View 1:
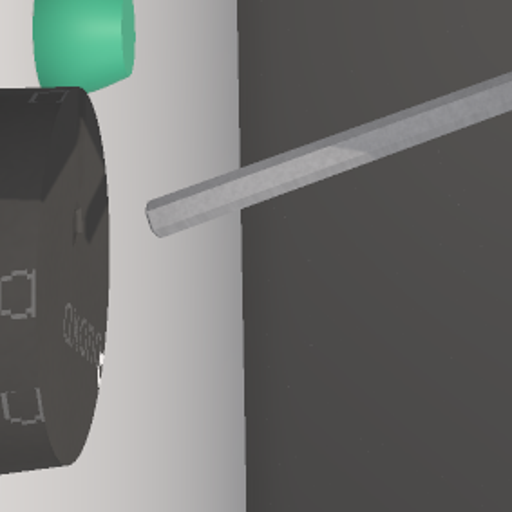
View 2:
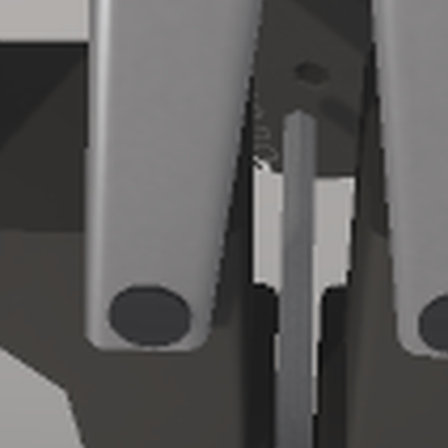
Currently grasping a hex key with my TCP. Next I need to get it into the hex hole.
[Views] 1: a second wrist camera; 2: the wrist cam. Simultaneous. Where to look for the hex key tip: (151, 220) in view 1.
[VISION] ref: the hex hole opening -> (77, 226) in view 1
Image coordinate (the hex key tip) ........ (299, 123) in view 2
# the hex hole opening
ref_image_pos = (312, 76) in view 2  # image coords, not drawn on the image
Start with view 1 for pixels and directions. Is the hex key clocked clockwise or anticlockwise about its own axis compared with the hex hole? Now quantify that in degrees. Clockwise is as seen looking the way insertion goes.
12° clockwise

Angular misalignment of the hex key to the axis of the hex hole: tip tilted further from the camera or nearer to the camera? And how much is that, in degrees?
8° further

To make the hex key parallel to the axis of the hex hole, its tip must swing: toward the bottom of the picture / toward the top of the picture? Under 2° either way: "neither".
Up

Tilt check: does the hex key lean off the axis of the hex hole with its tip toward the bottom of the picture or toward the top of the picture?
Down
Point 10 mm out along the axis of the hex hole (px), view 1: (196, 217)
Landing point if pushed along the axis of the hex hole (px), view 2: (312, 76)
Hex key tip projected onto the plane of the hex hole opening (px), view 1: (77, 225)
